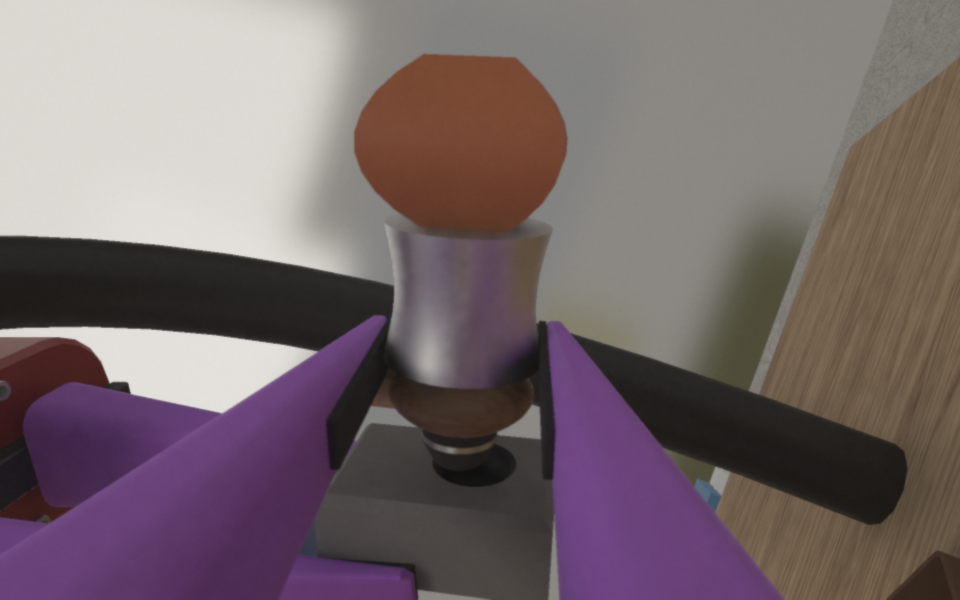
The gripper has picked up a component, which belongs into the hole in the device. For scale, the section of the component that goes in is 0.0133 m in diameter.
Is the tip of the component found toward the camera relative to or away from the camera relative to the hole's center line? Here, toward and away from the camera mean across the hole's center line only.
Toward
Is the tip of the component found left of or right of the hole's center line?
Left
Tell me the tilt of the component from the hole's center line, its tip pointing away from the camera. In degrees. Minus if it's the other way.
-1.4
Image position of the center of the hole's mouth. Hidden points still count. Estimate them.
(474, 462)
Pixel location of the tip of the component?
(458, 456)
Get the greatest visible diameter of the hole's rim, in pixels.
75 px
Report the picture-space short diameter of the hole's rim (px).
42 px
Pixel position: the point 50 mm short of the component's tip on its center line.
(471, 169)
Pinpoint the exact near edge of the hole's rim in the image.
(474, 484)
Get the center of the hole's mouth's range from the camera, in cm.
11.8 cm
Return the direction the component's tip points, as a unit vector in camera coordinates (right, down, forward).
[-0.05, 0.96, 0.28]
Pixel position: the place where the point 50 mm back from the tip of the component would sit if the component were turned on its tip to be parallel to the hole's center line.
(461, 170)
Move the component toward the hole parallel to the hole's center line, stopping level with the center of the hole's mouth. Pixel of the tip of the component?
(458, 470)
